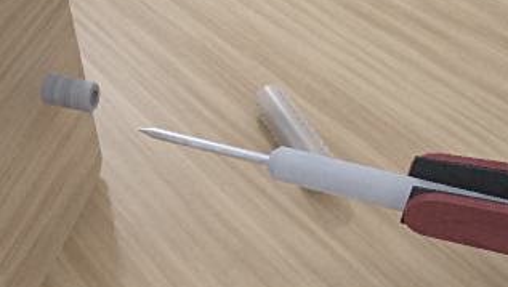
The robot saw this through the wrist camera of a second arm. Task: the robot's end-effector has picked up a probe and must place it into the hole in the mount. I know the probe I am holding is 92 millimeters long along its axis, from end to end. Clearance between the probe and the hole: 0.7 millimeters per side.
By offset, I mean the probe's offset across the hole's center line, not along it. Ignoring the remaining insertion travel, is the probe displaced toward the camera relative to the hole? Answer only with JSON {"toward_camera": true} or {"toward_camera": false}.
{"toward_camera": false}
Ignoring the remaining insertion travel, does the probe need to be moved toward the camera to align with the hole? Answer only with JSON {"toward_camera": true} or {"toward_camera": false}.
{"toward_camera": true}
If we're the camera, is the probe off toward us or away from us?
away from us
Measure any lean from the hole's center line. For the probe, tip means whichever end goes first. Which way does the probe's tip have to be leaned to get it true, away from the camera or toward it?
Away
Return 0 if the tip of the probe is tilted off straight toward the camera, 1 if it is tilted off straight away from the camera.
0
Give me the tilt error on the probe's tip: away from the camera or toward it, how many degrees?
Toward the camera, 2°
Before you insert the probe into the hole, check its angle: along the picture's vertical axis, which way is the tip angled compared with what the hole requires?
Up
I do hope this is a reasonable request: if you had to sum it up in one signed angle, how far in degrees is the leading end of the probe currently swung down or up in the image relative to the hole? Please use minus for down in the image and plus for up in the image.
+2°
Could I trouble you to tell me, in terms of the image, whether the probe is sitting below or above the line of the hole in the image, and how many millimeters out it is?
Below, 5.3 mm
